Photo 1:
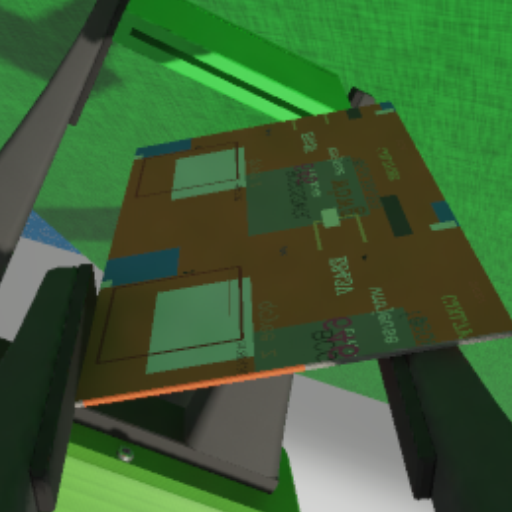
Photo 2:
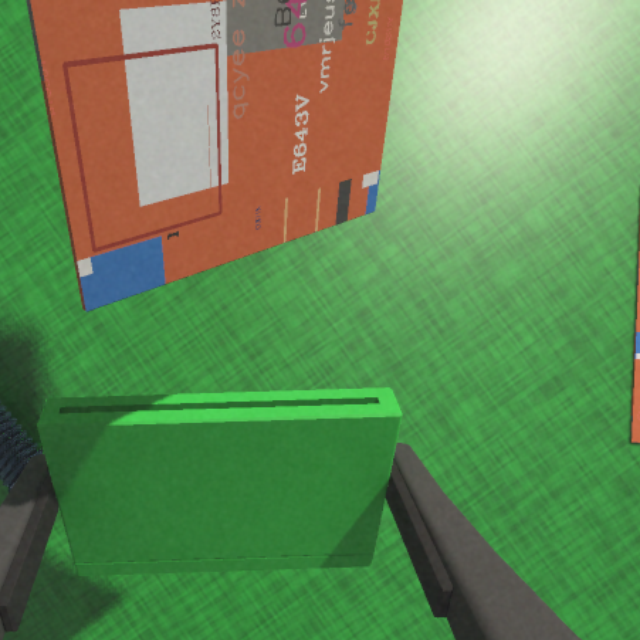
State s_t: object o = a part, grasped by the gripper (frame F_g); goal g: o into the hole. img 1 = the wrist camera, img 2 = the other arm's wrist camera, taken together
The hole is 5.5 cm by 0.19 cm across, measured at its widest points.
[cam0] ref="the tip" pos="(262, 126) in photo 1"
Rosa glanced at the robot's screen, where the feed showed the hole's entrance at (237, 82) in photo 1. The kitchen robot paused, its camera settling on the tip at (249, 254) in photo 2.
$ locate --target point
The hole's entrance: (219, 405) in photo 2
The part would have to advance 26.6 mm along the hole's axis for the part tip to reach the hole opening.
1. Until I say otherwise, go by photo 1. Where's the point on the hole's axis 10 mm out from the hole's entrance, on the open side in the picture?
(238, 95)
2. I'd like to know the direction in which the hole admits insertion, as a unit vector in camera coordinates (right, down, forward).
[-0.01, -0.45, 0.89]
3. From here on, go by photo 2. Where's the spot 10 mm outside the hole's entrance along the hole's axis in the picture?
(218, 355)
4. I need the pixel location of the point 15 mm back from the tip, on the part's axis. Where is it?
(250, 143)
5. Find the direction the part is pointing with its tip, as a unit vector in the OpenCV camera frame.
[0.02, 0.78, 0.62]
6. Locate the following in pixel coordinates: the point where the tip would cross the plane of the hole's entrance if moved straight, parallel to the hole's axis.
(248, 401)
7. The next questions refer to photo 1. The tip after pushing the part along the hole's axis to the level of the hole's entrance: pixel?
(258, 88)
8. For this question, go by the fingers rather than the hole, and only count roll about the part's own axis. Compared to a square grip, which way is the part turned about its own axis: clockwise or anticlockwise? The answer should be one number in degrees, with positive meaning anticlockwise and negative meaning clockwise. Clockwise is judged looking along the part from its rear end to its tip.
9.7
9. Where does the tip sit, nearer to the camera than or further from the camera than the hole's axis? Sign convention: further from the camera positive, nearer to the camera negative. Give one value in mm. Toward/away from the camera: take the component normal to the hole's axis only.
2
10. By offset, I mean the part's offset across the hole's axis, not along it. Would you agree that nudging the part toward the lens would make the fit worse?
No
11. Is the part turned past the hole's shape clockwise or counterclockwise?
counterclockwise
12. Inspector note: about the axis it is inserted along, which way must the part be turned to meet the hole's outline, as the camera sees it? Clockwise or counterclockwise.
clockwise
